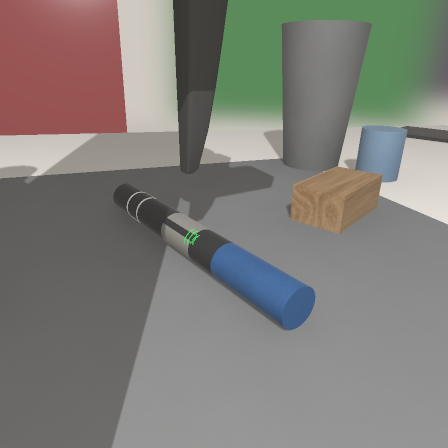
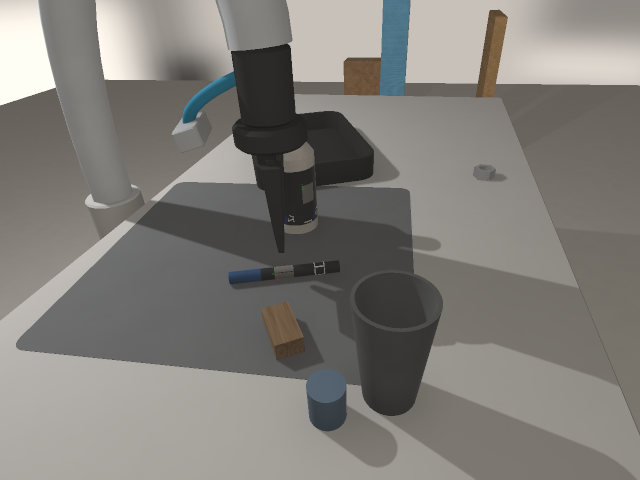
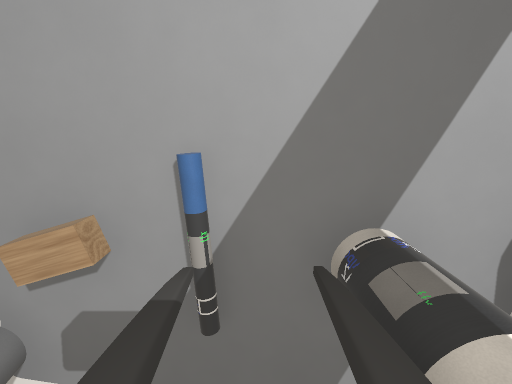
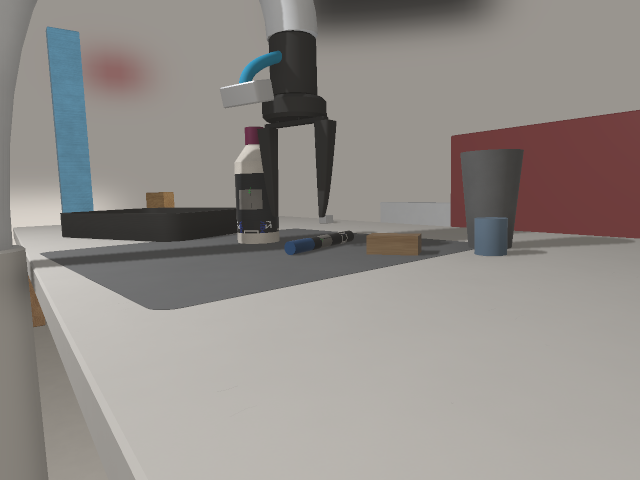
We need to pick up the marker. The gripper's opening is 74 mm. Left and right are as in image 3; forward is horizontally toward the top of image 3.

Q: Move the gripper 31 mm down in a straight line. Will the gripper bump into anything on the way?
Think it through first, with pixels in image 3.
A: Path of the gripper's tip: (253, 270) to (253, 247)
Height above the table: 39 mm to 8 mm
After 23 mm, a finger hits the marker at (198, 256).
Answer: Yes.
